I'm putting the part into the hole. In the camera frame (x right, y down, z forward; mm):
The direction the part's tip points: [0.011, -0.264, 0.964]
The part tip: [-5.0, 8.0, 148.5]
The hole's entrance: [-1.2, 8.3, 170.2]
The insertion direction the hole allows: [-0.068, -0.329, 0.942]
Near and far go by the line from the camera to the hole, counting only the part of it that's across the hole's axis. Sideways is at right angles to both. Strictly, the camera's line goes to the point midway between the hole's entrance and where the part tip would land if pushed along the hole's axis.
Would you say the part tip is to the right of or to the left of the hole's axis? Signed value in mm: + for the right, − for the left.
-4.3

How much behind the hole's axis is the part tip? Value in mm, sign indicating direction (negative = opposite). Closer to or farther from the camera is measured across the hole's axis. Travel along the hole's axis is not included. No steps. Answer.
-8.0

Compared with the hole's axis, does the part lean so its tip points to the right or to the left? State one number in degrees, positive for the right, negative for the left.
4

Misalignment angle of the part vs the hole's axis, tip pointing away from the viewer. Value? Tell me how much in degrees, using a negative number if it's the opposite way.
4
